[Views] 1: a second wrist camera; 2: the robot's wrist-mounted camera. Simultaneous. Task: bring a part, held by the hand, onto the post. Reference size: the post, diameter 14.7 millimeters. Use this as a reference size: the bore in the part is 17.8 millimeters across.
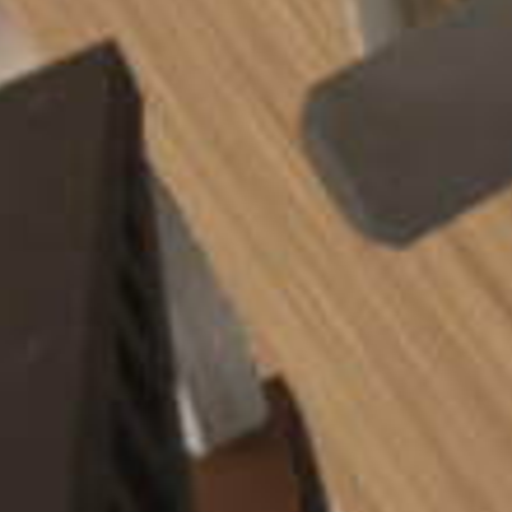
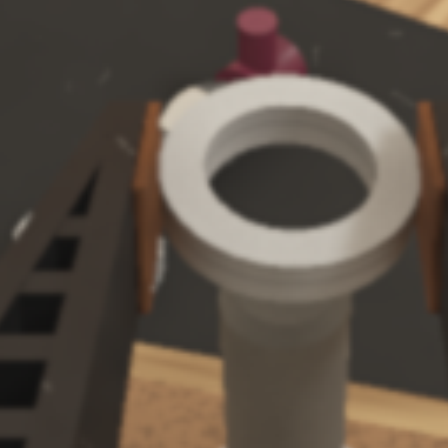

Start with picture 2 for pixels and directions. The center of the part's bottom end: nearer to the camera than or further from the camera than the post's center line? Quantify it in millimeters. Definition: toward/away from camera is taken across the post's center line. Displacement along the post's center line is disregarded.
0.3 mm nearer
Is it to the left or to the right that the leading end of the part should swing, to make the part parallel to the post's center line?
right
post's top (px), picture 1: (334, 181)
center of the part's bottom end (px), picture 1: (182, 266)
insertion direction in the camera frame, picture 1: [0.86, -0.50, 0.09]
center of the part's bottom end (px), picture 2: (287, 203)
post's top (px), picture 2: (284, 285)
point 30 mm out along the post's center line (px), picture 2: (284, 85)
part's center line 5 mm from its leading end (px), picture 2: (290, 170)
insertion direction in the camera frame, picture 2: [0.00, 0.74, 0.67]
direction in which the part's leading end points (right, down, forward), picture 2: [-0.05, 0.73, 0.68]
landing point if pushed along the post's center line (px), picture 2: (287, 287)
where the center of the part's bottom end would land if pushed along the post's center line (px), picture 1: (334, 178)
